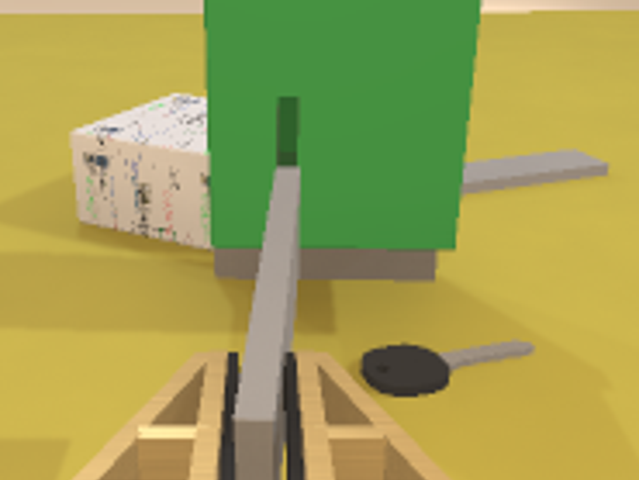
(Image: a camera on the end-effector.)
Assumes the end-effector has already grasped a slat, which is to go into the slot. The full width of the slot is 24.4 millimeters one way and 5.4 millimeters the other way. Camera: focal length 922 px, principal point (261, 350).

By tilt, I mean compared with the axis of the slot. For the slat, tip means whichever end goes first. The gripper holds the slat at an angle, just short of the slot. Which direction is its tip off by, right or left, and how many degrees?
Right, 3 degrees

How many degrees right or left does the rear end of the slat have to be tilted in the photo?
3° right.

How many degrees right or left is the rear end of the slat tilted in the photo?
3° left.

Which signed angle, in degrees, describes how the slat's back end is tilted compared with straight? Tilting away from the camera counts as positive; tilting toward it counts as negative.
+2°
